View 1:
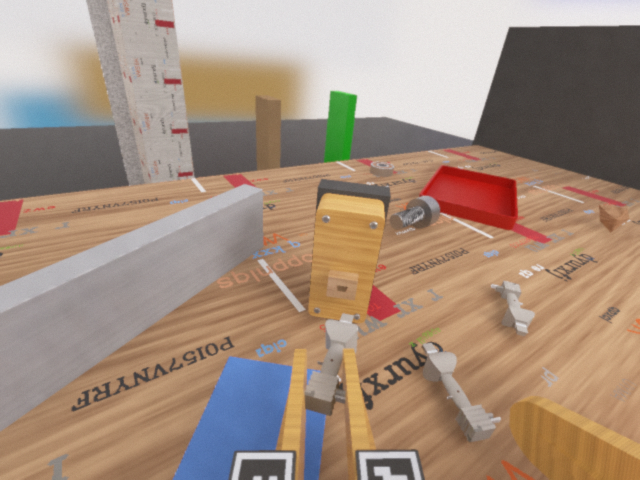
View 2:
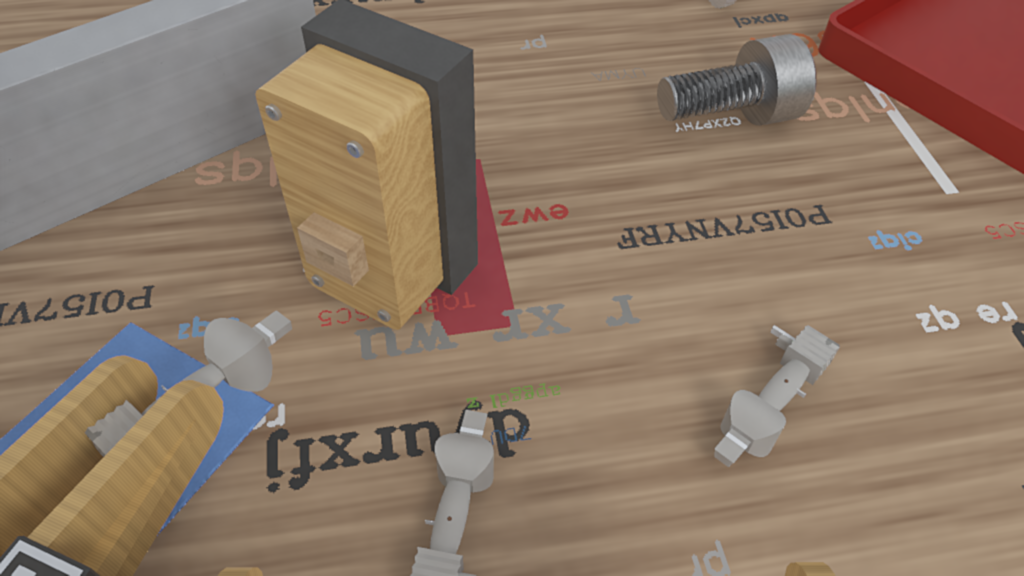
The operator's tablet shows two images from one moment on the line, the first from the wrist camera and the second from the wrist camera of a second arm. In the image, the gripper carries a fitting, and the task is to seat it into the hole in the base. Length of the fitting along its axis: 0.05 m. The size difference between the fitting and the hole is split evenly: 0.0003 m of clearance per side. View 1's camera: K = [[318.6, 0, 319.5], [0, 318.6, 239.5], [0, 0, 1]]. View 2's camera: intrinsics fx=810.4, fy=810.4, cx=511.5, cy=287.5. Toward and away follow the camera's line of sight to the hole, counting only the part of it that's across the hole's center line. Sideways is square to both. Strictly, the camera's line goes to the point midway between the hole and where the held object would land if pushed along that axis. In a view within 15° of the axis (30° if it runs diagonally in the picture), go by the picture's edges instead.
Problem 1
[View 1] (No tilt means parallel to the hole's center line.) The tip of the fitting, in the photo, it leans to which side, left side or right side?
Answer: right
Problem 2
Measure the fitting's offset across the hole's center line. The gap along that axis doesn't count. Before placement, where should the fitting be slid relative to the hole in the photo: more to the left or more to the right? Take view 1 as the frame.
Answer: It should be slid more to the left.
